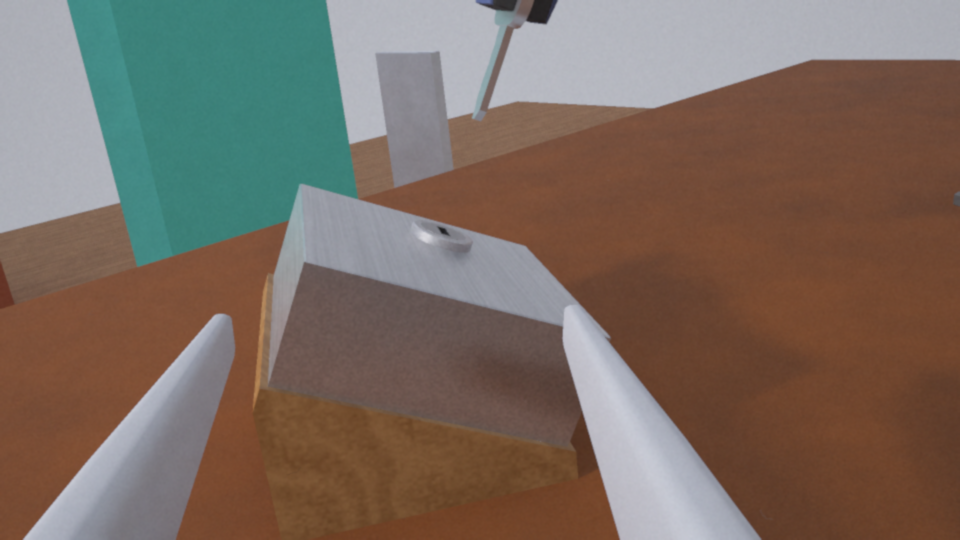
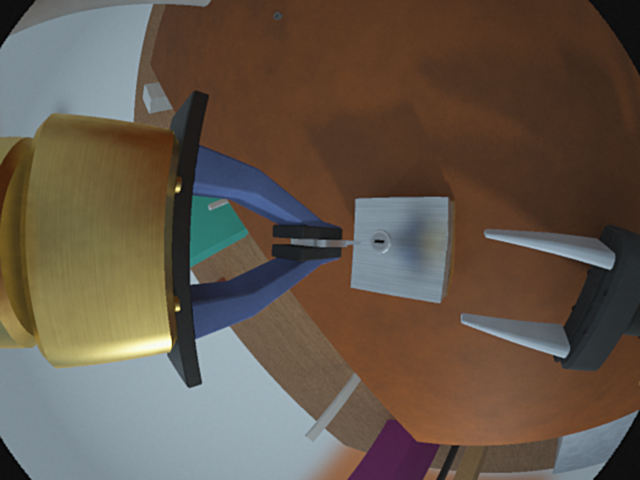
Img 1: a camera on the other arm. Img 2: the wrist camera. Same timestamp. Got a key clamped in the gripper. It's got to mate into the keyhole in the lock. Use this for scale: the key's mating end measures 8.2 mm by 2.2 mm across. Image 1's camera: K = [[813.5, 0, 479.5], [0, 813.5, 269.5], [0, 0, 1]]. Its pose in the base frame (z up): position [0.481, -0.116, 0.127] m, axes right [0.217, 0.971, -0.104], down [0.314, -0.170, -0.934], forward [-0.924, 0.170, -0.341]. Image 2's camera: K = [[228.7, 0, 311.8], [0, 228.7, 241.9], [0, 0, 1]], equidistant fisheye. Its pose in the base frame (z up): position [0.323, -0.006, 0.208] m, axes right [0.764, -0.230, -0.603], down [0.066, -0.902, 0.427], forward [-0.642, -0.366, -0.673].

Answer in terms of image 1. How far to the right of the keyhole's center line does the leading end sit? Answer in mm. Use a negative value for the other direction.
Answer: -1.1
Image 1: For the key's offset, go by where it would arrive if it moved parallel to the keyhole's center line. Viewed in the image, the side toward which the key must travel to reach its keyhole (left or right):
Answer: Right
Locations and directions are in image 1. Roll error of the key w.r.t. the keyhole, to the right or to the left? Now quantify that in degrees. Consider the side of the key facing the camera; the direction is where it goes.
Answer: 0°
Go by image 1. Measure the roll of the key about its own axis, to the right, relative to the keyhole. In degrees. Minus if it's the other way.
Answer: 0
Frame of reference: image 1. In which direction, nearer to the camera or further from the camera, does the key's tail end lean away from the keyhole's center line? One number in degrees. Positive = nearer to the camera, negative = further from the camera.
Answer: -2
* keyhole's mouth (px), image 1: [443, 231]
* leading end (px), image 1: [476, 119]
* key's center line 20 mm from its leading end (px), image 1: [498, 52]
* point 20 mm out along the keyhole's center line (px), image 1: [464, 168]
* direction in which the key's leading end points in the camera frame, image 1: [-0.32, 0.93, 0.20]
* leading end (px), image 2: [357, 242]
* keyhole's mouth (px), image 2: [379, 241]
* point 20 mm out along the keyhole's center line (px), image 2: [368, 241]
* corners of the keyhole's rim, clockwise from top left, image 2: [374, 239], [384, 240], [384, 243], [374, 242]
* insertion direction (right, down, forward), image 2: [0.64, 0.00, 0.77]
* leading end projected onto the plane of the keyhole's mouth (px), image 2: [377, 242]
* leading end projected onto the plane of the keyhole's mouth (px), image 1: [440, 229]
